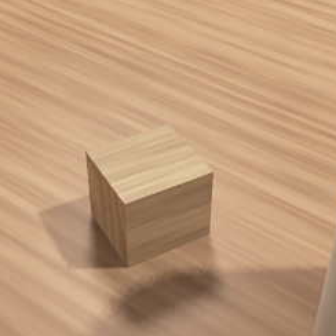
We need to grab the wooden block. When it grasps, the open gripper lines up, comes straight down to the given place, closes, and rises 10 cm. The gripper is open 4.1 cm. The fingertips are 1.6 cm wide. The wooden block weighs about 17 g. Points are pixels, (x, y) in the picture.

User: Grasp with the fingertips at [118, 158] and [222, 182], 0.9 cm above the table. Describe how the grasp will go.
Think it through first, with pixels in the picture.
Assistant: Way in: clear.
The fingers overlap it by 2.0 cm from their tips.
They meet a corner or a slope.
That's too steep for friction to hold.
Answer: It slips out as the fingers close.
